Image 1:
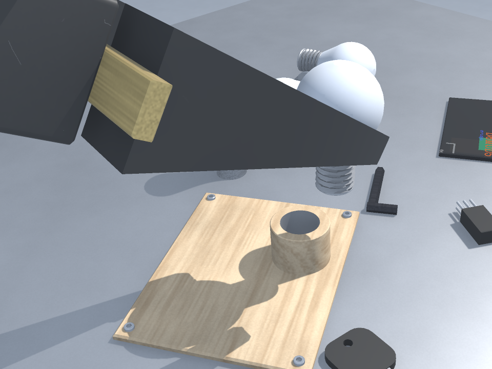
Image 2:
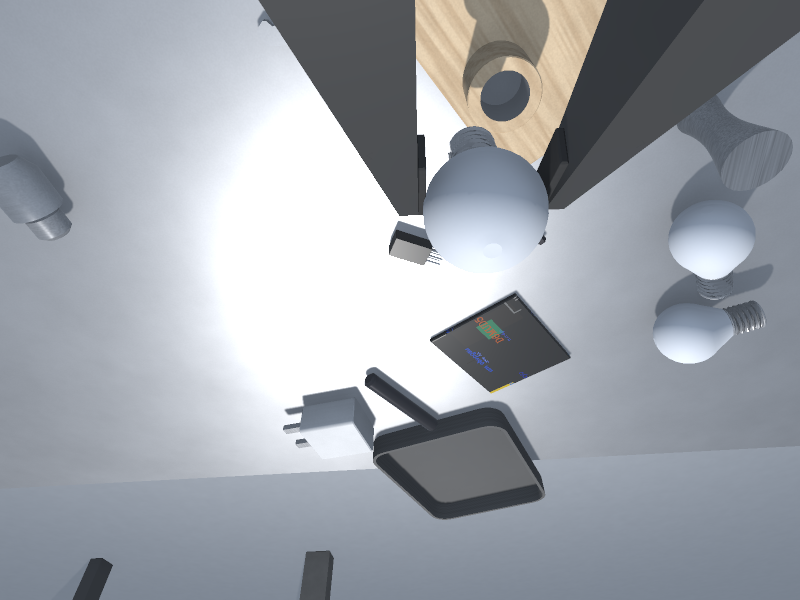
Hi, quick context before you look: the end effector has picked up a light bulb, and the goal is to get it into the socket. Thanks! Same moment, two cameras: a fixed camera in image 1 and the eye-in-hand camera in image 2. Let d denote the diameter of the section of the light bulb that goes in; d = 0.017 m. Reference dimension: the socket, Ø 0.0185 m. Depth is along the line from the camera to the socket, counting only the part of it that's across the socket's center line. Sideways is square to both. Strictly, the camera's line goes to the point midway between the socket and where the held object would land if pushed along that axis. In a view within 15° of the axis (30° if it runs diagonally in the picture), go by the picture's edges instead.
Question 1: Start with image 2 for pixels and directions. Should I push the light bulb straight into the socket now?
No. Tilt the light bulb's rear end 2° towards the camera, pivoting on its leading end. Shift the light bulb 17 mm right and 2 mm towards the camera. Then push it straight in.
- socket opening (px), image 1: (299, 222)
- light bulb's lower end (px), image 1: (334, 185)
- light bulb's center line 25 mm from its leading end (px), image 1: (337, 134)
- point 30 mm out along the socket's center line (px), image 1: (297, 167)
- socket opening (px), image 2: (505, 96)
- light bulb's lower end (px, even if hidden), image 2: (471, 148)
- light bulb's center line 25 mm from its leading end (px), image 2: (479, 187)
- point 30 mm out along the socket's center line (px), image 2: (520, 130)
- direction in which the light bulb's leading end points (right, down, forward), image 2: [-0.01, -0.72, 0.69]
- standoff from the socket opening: 24 mm
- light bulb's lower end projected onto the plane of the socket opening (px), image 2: (464, 120)
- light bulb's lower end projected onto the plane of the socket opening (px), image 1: (334, 229)

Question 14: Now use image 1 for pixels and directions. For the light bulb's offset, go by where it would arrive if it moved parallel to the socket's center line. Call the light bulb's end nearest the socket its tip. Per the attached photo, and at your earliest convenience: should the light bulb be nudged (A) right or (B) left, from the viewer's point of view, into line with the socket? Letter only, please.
B

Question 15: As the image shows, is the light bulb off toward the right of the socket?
Yes
